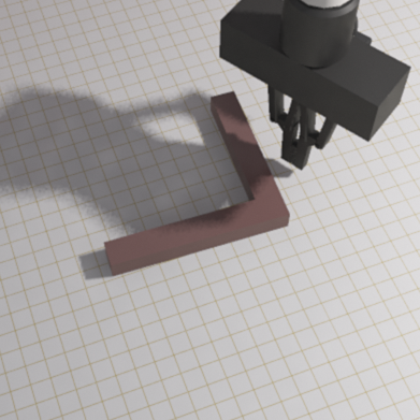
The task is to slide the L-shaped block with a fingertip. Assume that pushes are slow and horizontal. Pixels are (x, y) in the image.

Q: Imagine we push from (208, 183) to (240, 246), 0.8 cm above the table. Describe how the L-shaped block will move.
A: It slides along with almost no turn.
